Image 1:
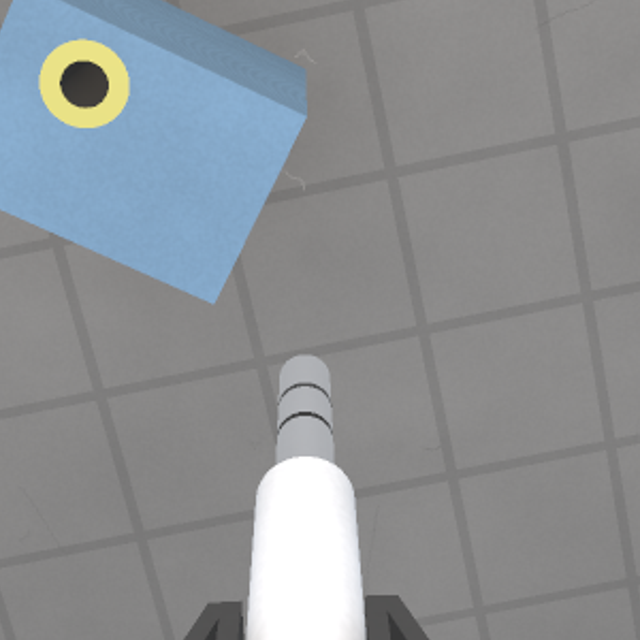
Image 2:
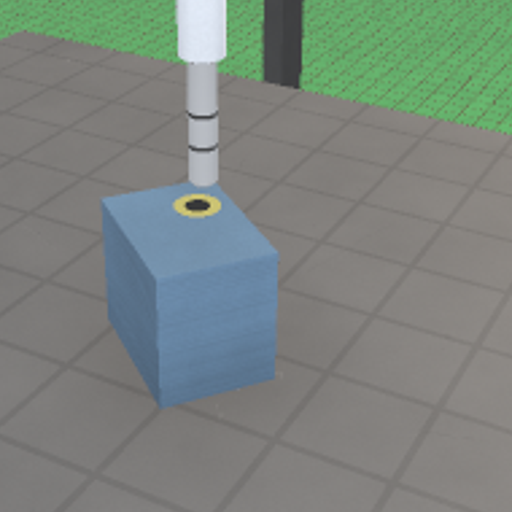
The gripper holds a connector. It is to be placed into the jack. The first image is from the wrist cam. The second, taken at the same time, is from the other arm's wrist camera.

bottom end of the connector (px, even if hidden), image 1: (304, 374)
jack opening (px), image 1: (84, 84)
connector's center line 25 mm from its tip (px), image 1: (305, 475)
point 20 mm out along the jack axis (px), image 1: (56, 114)
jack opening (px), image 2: (197, 205)
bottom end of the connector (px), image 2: (203, 182)
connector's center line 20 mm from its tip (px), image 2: (202, 99)
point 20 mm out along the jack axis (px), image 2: (196, 138)
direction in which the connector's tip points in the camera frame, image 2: [-0.02, 0.88, 0.48]
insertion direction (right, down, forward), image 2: [-0.02, 0.88, 0.48]
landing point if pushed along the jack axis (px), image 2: (204, 295)
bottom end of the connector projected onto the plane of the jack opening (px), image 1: (304, 290)
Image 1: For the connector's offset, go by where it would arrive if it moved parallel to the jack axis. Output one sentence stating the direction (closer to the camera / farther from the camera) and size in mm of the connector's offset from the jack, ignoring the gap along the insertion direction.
The connector is 20.4 mm farther from the camera.
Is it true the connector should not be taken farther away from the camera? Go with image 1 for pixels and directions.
Yes
